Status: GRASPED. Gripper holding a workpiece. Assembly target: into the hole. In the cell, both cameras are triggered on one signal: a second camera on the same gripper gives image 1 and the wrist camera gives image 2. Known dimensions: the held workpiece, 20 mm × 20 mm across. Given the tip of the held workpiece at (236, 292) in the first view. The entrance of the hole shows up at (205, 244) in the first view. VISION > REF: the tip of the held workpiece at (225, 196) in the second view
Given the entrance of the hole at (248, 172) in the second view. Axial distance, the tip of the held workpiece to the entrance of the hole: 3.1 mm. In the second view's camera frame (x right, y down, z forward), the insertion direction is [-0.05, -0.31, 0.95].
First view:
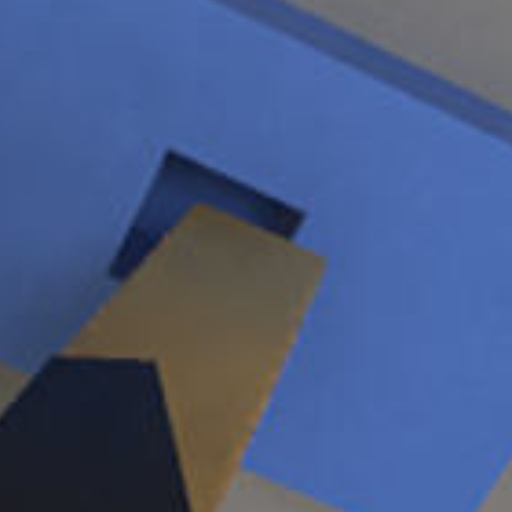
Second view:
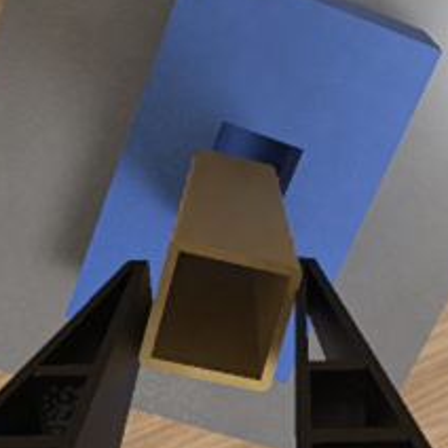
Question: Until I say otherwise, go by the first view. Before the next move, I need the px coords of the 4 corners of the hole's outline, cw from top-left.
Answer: (168, 148), (306, 213), (240, 335), (106, 274)

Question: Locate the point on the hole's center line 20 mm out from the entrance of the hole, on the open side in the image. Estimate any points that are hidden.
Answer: (195, 308)

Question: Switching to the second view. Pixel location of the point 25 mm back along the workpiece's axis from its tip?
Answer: (224, 227)

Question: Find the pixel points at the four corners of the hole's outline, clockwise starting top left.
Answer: (222, 120), (304, 149), (273, 222), (193, 195)

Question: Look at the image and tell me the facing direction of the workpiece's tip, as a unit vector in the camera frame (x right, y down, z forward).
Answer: [-0.11, -0.13, 0.99]

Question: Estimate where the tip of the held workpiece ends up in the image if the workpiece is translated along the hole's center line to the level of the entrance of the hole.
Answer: (226, 190)

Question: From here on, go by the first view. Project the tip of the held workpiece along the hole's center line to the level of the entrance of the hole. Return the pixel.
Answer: (237, 282)

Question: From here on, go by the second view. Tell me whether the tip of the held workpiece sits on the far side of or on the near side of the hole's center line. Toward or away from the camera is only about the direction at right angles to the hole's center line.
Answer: far side

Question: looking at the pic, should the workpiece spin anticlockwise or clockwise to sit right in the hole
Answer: clockwise

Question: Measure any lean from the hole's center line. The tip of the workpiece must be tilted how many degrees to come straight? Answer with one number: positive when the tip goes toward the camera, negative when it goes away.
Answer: +11°

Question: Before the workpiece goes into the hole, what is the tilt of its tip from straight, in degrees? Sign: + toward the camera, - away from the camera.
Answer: -11°

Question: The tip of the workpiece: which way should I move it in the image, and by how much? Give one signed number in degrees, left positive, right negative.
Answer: -2°

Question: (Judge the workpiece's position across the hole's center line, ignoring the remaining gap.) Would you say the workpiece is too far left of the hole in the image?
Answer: Yes

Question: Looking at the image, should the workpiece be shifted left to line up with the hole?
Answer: No

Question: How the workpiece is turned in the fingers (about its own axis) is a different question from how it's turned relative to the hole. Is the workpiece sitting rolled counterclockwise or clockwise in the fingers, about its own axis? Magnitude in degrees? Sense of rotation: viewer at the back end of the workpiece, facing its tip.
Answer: clockwise, 16°

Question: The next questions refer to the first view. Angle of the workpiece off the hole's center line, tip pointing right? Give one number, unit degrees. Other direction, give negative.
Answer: 11

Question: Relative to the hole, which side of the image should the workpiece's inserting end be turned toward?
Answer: Left
